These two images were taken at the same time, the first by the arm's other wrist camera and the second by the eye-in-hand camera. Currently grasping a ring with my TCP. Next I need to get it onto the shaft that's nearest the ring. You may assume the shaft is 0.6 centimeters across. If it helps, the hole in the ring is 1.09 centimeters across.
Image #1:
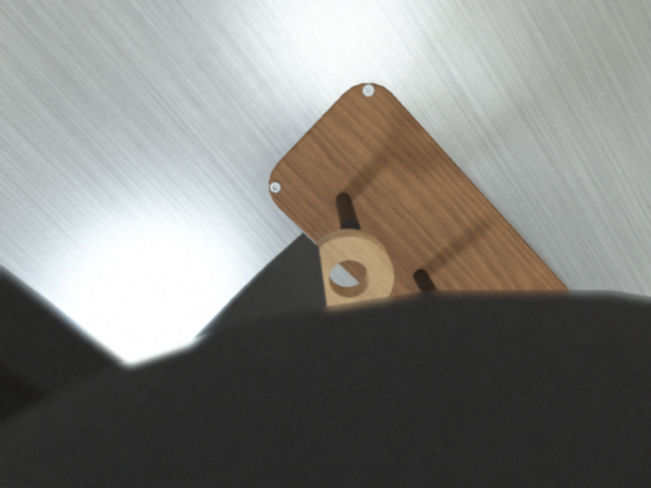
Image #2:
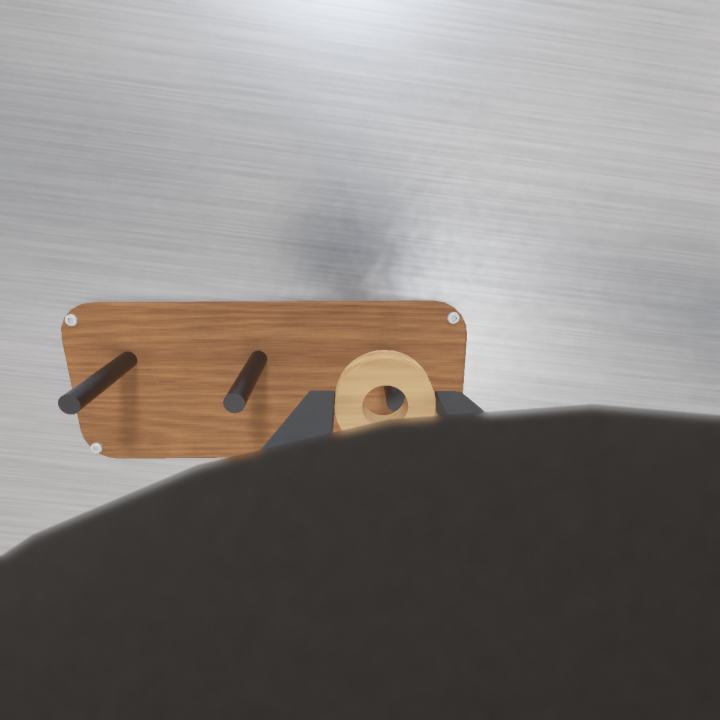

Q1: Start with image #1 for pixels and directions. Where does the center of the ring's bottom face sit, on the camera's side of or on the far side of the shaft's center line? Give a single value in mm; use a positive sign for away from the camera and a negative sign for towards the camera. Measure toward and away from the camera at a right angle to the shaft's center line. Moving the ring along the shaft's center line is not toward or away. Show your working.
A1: Image #1: leading end at [347, 269], shaft at [350, 228]
Image #2: leading end at [383, 395], shaft at [397, 402]
Let g be the gap along the axis, d the offset away from image #1's camera, and s the offset to the right in image #1
s ≈ -3.4 mm
In image #1 it looks 10.7 mm out along the axis: 0.3 g + 0.95 d + 0.04 s = 10.7
In image #2 it looks -2.4 mm out along the axis: 0.41 g - 0.65 d + 0.64 s = -2.4
Solving: g = 11.7 mm, d = 7.7 mm
=> 7.7
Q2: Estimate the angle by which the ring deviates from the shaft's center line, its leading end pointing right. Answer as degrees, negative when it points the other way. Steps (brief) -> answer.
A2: Leading end at [347, 269]
10 mm back along its center line: [350, 283]
If it were straight, that would be at [350, 283]
The difference has a component of 0.2 px left
At about 3.87 px/mm, that's 0.2 / 3.87 = 0.1 mm
Its tail end leans asin(0.1 / 10) = 1° that way, so its leading end points right
=> 1
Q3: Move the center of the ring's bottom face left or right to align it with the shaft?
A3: right
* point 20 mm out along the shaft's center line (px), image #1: [356, 251]
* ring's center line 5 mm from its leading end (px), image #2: [384, 403]
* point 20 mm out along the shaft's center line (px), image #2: [404, 436]
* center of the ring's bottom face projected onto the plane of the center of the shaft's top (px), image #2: [380, 378]
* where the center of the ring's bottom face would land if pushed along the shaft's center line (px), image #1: [344, 254]
